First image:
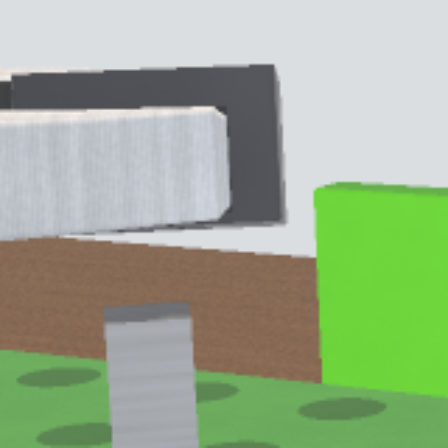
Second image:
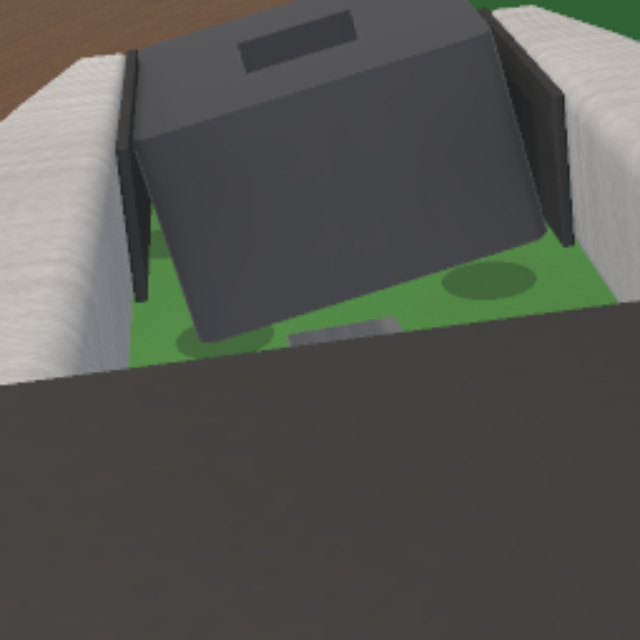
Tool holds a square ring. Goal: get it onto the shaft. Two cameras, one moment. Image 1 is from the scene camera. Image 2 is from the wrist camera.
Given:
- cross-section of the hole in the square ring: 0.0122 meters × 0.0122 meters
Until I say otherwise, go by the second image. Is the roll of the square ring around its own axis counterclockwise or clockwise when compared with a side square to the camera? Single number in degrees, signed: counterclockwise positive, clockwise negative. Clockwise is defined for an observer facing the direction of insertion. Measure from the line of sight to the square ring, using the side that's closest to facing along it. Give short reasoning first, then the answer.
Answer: Across its lower end, its midline runs from (196, 276) to (512, 177)
Square to the camera, that would run from (196, 276) to (512, 177)
So it's rolled about 0°
Answer: 0

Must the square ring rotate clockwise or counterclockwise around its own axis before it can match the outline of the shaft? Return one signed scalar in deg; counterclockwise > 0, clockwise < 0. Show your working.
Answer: Across its lower end, its midline runs from (196, 276) to (512, 177)
Matched to the shaft, that would run from (197, 282) to (508, 172)
So it's rolled about 5° clockwise
Answer: 5

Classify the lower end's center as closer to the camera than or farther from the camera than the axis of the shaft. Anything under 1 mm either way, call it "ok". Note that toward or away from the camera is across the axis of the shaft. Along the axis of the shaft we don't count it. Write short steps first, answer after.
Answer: The second image: lower end at (355, 226), shaft at (352, 348)
The first image: lower end at (160, 229), shaft at (146, 312)
Let g be the gap along the axis, d the offset away from the second image's camera, and s the offset to the right in the second image
s ≈ 1.5 mm
In the second image it looks 12.1 mm out along the axis: 0.9 g + 0.43 d = 12.1
In the first image it looks 2.5 mm across the axis (right is positive): 0.99 d - 0.15 s = 2.5
Solving: g = 12.1 mm, d = 2.8 mm
Answer: Farther

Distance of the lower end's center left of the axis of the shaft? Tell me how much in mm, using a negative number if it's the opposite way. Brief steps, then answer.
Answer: Lower end at (355, 226), shaft at (352, 348)
Gap along the axis ≈ 12.0 mm
Pushed straight on, it lands at (365, 335)
Its miss has a component of 14.6 px right
Scale that way ≈ 9.68 px/mm
Offset = 14.6 / 9.68 = 1.5 mm
Answer: -1.5

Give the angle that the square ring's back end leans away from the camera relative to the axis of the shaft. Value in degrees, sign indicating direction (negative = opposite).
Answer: -1
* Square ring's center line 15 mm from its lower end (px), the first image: (155, 120)
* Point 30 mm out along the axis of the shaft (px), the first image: (133, 98)
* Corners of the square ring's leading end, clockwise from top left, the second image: (194, 217), (480, 127), (552, 237), (199, 349)
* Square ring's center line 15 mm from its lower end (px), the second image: (313, 92)
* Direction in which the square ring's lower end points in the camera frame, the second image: [0.28, 0.94, 0.20]
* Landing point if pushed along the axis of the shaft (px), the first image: (165, 314)

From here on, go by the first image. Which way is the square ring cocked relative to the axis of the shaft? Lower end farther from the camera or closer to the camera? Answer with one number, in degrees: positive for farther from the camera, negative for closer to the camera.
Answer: -11

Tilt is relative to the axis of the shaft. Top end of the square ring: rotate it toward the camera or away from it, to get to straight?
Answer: Toward

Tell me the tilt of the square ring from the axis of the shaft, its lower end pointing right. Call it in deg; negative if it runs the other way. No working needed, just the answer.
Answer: -1

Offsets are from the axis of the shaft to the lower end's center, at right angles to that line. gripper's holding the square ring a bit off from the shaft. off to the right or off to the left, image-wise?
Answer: to the right

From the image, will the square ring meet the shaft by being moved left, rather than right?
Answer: Yes
